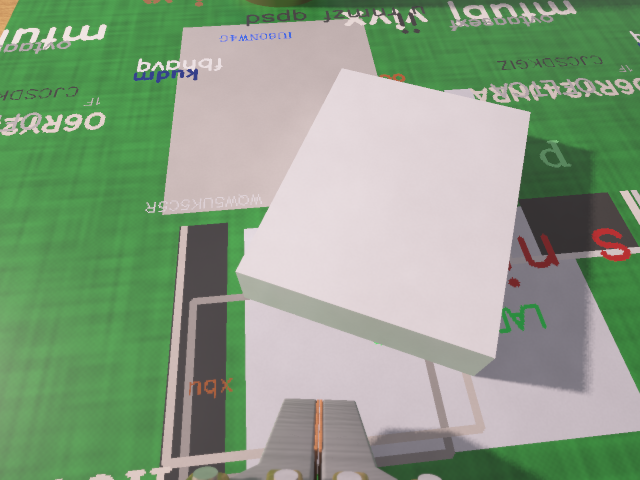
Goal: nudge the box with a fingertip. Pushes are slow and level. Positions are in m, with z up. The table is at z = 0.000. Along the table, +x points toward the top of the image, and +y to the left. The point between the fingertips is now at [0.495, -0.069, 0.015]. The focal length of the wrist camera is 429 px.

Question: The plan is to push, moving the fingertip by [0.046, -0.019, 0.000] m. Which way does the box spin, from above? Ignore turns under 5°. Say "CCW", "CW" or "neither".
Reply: neither

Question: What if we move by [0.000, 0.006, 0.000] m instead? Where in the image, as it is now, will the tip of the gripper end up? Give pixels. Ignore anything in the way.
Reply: [299, 428]
